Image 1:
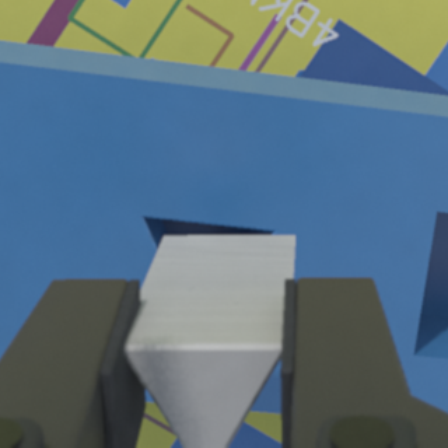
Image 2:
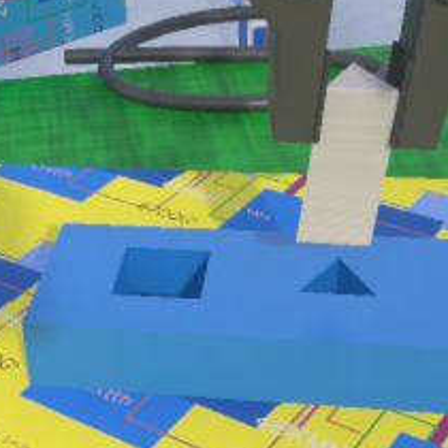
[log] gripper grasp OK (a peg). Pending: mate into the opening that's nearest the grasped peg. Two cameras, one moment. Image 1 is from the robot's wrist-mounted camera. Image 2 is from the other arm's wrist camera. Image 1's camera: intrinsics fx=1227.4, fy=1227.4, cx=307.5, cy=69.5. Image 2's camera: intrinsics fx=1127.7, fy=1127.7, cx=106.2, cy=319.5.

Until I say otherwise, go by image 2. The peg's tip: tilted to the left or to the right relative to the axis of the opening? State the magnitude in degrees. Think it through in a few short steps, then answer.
Tip at [329, 234]
30 mm back along its center line: [355, 99]
If it were straight, that would be at [338, 98]
The difference has a component of 17.4 px to the right
At about 5.38 px/mm, that's 17.4 / 5.38 = 3.2 mm
Its tail end leans asin(3.2 / 30) = 6° that way, so its tip points to the left
Answer: Left, 6 degrees

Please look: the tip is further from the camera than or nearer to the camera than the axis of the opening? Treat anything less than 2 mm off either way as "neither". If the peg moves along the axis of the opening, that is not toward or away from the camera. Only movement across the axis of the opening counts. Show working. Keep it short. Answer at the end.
Image 2: tip at [329, 234], opening at [337, 280]
Image 1: tip at [230, 270], opening at [204, 261]
Let g be the gap along the axis, d the offset away from image 2's camera, and s the offset to the right in image 2
s ≈ -2.2 mm
In image 2 it looks 9.5 mm out along the axis: 0.83 g + 0.55 d = 9.5
In image 1 it looks 1.3 mm out along the axis: 0.31 g + 0.93 d - 0.19 s = 1.3
Solving: g = 13.9 mm, d = -3.7 mm
Answer: Nearer

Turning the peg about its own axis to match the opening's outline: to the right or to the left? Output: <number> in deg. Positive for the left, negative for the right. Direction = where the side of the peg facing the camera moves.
9

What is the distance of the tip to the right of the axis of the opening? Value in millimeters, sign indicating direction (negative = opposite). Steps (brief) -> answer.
Tip at [329, 234], opening at [337, 280]
Gap along the axis ≈ 13.8 mm
Pushed straight in, it lands at [326, 289]
Its miss has a component of 10.7 px to the left
Scale that way ≈ 4.77 px/mm
Offset = 10.7 / 4.77 = 2.2 mm
Answer: -2.2

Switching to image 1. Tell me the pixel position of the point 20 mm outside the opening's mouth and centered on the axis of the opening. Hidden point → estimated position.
[207, 319]

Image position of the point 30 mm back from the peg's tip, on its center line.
[208, 374]

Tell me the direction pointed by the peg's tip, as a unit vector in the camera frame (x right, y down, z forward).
[0.00, -0.15, 0.99]

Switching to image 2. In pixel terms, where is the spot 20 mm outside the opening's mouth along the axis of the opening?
[343, 199]

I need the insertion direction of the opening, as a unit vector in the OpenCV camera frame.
[0.06, 0.81, 0.58]

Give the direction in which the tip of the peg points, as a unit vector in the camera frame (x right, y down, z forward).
[-0.04, 0.80, 0.60]

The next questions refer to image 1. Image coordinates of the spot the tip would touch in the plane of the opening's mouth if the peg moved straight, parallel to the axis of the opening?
[226, 235]
